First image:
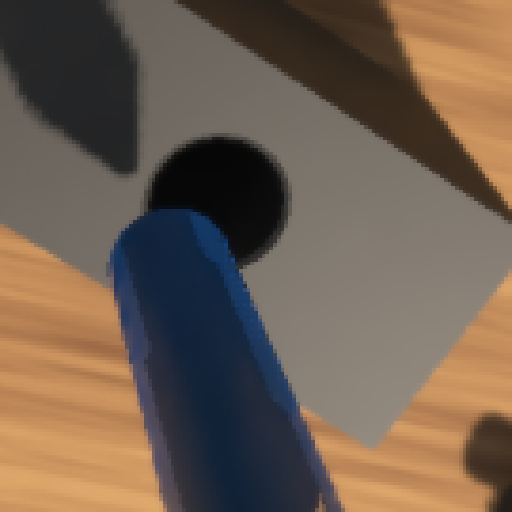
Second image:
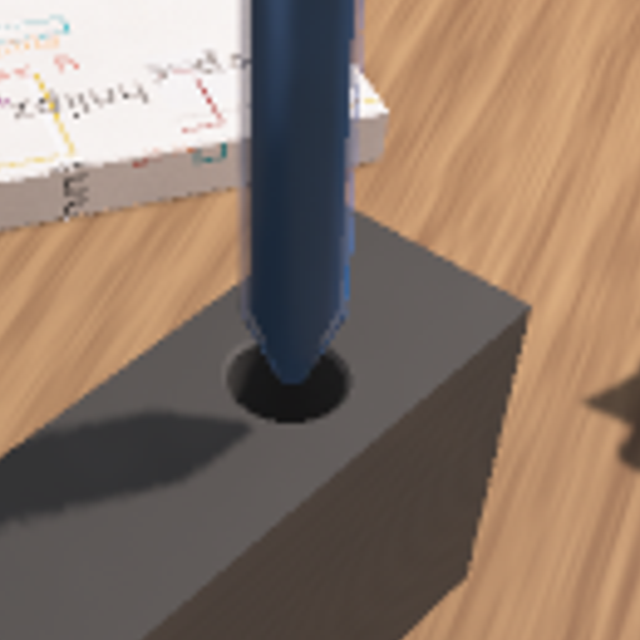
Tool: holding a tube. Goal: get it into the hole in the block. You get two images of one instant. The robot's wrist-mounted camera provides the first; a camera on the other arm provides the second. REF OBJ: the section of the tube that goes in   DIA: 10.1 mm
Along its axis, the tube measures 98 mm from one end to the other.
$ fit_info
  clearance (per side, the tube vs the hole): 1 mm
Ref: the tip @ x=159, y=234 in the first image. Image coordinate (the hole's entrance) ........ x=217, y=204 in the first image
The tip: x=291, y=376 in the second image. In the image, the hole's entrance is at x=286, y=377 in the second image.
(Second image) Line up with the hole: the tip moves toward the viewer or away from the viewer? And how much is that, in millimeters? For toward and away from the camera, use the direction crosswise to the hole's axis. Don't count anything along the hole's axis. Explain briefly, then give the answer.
The second image: tip at x=291, y=376, hole at x=286, y=377
The first image: tip at x=159, y=234, hole at x=217, y=204
Let g be the gap along the axis, d the offset away from the second image's camera, and s the offset to the right in the second image
s ≈ 0.5 mm
In the second image it looks 0.1 mm out along the axis: 0.72 g + 0.7 d = 0.1
In the first image it looks -5.6 mm across the axis (right is positive): 0.94 d - 0.35 s = -5.6
Solving: g = 5.7 mm, d = -5.8 mm
So: 5.8 mm away
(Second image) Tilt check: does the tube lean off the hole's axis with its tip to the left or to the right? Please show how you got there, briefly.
Tip at x=291, y=376
30 mm back along its center line: x=298, y=126
If it were straight, that would be at x=320, y=127
The difference has a component of 22.2 px to the left
At about 11.73 px/mm, that's 22.2 / 11.73 = 1.9 mm
Its tail end leans asin(1.9 / 30) = 4° that way, so its tip points to the right
So: Right
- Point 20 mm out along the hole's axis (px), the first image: x=249, y=290
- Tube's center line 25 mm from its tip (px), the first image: x=192, y=334
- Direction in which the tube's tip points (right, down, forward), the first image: [-0.13, -0.24, 0.96]
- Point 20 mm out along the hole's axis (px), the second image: x=303, y=226
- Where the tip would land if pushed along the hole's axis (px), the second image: x=286, y=417
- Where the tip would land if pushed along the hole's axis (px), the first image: x=152, y=211
